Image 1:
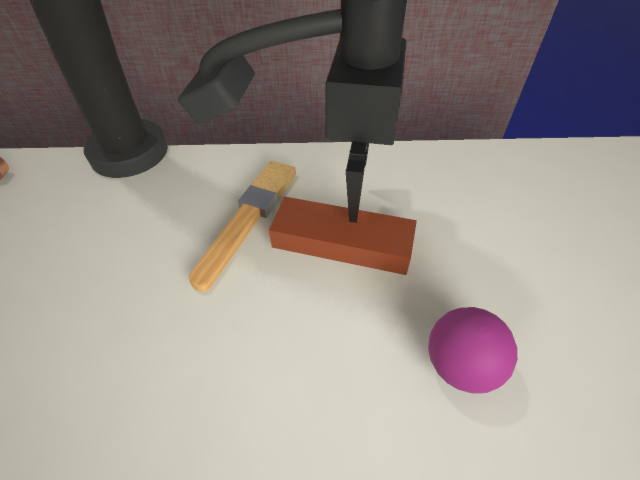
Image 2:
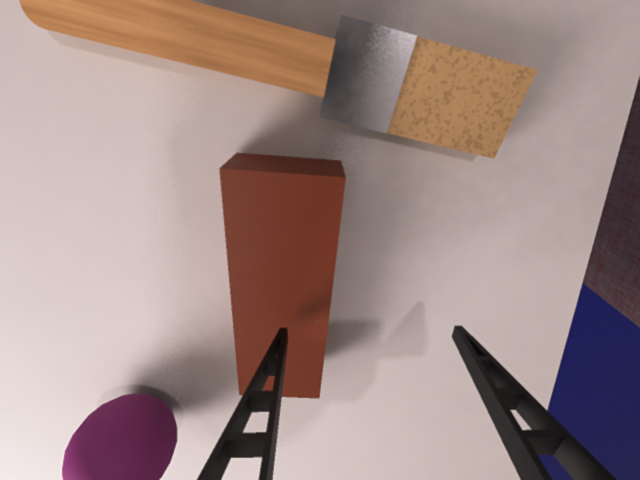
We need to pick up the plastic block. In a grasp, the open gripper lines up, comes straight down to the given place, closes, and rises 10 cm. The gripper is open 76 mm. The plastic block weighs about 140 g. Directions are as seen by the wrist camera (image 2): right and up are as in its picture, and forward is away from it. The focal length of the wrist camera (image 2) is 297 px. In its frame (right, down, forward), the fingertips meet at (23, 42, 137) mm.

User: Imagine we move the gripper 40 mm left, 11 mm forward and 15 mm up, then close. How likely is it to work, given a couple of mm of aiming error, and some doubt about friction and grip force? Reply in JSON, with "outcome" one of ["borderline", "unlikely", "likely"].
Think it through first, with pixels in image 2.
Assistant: Open fingertips: (210, 296) and (362, 294)
Their height above the table: 14 mm
Way in: clear.
The fingers overlap it by 11 mm from their tips.
Width at the pads: 45 mm
Once gripped, the pads press on it about 5° from head-on.
Weight: about 140 g
Center of mass: (283, 292), 1 mm horizontally from the middle of where it's gripped
The pads can hold that.
Answer: {"outcome": "likely"}

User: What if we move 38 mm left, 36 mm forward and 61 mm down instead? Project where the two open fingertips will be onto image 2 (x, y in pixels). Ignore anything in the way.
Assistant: (228, 417) and (359, 416)

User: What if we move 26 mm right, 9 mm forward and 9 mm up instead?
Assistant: (342, 309) and (497, 307)

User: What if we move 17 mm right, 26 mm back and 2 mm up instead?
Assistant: (326, 349) and (531, 347)

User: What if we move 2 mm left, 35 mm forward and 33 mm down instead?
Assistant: (290, 370) and (422, 369)

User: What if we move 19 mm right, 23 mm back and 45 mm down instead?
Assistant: (332, 468) and (530, 466)

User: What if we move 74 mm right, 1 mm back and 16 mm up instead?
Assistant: (449, 299) and (616, 297)
